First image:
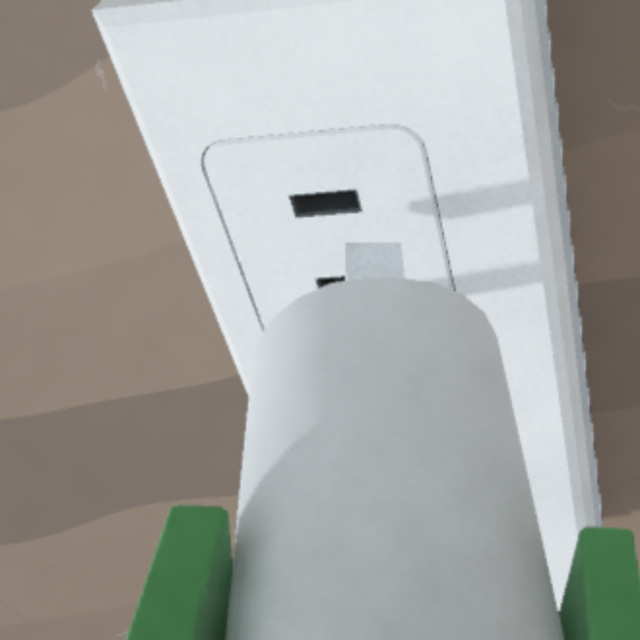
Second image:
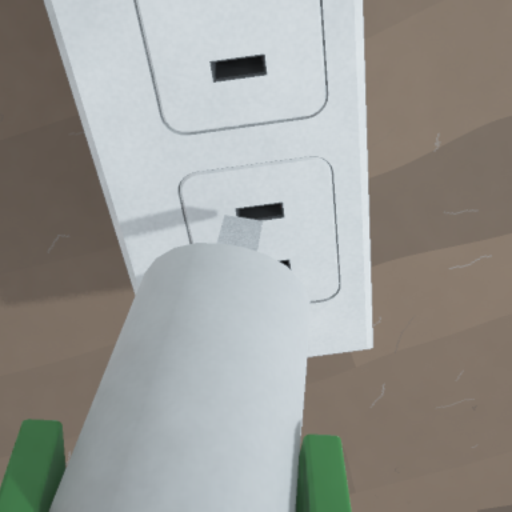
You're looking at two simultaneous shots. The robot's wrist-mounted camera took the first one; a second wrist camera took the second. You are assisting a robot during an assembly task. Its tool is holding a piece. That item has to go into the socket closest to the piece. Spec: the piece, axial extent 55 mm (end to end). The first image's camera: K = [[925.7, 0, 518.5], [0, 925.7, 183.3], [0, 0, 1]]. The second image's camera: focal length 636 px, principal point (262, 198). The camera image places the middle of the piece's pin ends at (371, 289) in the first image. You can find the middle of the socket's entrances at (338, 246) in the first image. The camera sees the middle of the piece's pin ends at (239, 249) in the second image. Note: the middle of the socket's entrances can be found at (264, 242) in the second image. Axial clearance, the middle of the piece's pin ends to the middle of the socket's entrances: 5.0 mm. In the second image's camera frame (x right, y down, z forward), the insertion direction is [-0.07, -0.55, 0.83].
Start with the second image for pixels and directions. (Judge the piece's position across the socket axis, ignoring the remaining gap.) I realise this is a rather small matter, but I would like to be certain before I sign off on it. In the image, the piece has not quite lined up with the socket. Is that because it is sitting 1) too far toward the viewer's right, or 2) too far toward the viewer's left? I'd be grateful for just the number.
2

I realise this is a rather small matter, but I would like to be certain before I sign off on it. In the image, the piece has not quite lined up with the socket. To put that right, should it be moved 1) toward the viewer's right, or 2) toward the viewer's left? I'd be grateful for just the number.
1

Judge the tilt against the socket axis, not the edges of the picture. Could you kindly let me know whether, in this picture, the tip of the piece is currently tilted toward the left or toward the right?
The tip is tilted toward the right.

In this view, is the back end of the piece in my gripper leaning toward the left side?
Yes

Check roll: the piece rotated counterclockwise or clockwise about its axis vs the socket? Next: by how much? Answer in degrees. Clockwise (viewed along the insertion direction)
14° clockwise

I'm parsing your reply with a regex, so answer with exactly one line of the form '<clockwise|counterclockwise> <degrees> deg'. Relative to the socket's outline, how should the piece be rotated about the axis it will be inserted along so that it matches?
counterclockwise 14 deg

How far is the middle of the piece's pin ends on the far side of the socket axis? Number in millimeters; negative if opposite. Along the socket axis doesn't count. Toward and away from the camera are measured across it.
-3

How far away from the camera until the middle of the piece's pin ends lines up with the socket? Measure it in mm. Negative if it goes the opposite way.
3
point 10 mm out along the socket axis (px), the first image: (322, 301)
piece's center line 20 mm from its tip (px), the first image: (378, 415)
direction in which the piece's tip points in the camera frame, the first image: [-0.17, -0.54, 0.83]
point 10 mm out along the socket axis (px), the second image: (268, 279)
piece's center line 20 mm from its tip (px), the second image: (219, 339)
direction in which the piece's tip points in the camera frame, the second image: [0.12, -0.57, 0.81]
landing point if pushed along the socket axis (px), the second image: (238, 231)
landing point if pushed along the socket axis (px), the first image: (377, 262)

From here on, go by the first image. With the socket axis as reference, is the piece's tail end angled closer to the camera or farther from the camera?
closer

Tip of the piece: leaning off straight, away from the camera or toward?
Away

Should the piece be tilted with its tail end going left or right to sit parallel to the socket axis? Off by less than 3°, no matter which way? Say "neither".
left
